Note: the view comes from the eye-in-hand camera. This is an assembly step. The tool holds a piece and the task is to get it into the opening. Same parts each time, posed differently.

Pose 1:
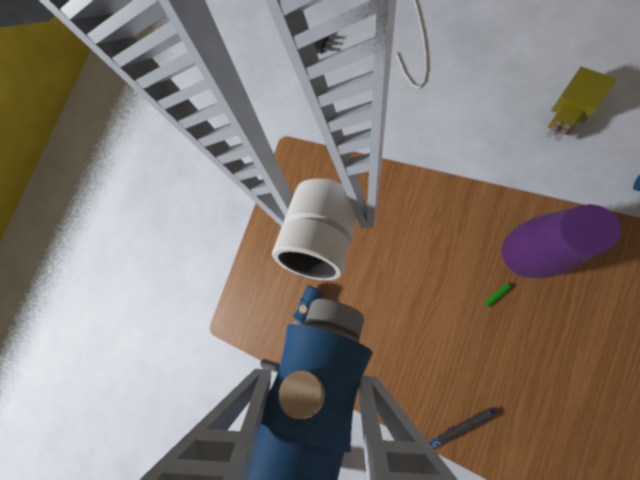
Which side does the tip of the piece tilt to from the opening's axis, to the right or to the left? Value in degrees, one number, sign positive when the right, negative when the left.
+2
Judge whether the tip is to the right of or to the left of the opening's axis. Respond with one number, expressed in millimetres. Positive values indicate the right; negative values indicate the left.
+11.2
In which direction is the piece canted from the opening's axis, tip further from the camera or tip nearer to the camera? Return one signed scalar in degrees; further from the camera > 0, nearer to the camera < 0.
0
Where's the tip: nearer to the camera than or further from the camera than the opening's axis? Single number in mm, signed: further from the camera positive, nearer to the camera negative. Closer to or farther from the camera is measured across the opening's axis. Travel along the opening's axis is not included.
-1.9
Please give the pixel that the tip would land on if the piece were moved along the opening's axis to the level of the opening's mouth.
[347, 274]
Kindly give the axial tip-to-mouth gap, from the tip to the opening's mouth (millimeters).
9.8

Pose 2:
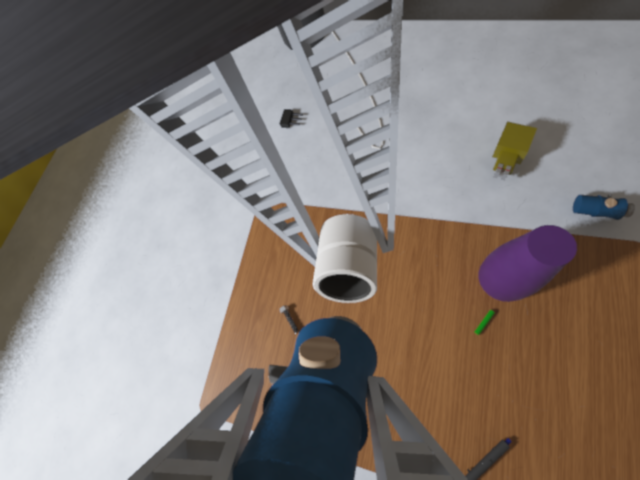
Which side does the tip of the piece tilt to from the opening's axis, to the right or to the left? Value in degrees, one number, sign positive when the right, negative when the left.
+9
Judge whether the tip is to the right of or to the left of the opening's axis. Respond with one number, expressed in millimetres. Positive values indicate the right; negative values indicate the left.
+0.1
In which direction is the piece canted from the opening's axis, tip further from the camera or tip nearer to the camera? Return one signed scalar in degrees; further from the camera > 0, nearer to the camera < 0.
+33
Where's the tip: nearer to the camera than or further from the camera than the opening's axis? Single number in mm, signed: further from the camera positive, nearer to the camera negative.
0.0
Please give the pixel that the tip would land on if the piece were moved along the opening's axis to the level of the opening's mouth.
[344, 288]
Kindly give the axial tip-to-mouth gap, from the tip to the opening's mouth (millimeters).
15.6

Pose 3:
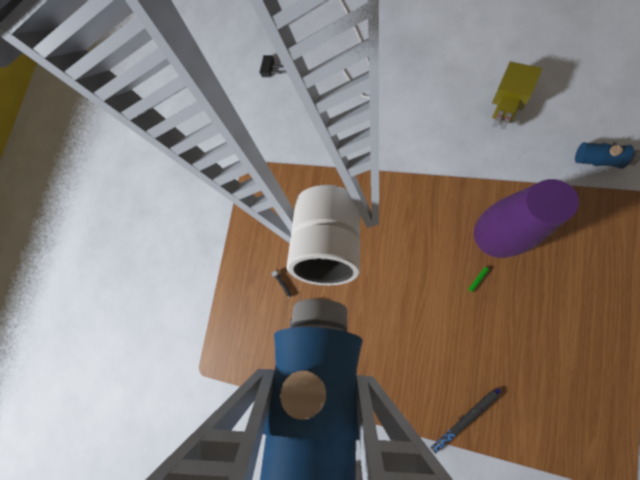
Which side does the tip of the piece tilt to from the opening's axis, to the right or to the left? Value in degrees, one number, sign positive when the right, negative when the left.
0
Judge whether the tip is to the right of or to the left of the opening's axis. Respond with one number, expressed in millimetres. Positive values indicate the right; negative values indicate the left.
0.0
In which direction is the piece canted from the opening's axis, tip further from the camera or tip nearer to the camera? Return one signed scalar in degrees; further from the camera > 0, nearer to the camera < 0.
0
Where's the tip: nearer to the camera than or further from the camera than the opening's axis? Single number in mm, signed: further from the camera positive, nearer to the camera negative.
0.0
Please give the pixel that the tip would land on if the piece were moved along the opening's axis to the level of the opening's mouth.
[323, 271]
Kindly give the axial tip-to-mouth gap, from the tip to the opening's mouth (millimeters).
10.1

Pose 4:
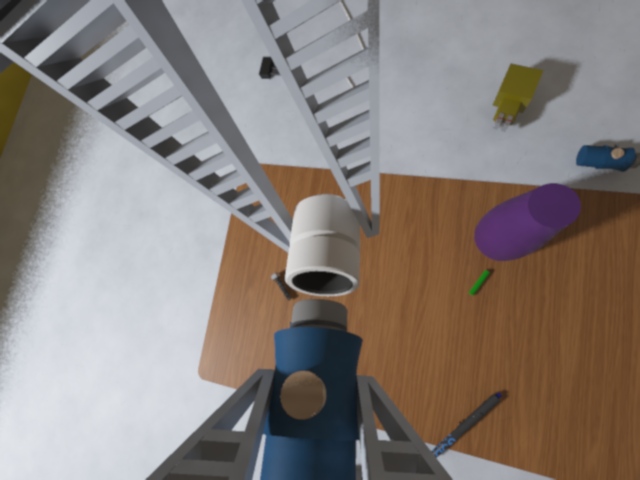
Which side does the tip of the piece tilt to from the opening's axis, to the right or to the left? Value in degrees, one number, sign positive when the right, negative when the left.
0
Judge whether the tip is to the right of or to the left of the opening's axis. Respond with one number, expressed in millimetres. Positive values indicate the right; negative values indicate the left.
0.0
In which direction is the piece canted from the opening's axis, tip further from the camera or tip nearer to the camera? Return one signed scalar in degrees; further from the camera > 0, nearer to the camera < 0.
0
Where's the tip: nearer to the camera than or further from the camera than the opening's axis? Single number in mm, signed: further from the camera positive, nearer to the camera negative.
0.0
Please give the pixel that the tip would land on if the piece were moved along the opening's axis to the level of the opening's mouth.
[322, 283]
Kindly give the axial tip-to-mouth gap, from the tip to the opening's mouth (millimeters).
6.6

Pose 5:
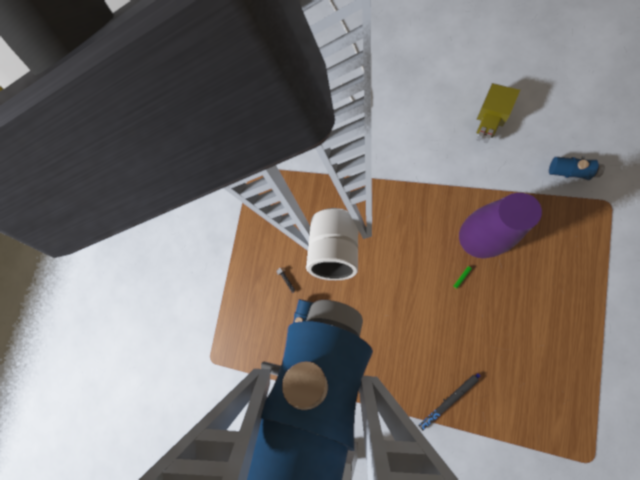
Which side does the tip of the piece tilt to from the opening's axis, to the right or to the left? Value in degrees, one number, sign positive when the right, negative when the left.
+12
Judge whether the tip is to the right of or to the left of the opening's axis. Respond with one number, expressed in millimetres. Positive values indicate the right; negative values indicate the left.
+2.4
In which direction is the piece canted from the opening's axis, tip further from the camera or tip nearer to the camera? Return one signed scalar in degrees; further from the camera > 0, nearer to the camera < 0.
+7
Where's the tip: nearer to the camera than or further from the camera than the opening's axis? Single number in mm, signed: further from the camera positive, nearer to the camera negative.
-31.1
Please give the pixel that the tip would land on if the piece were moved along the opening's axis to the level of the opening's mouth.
[341, 229]
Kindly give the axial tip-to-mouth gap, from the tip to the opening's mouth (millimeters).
26.0
